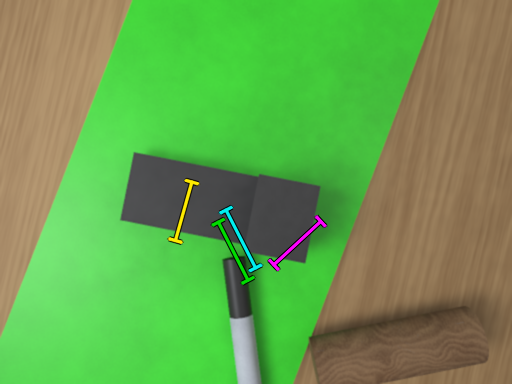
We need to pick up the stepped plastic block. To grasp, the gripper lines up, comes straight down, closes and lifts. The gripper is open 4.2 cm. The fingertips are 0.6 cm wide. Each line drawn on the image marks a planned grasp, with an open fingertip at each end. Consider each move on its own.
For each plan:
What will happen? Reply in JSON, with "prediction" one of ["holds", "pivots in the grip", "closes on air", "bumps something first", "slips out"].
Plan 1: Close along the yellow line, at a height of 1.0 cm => {"prediction": "bumps something first"}
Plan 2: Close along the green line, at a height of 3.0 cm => {"prediction": "closes on air"}
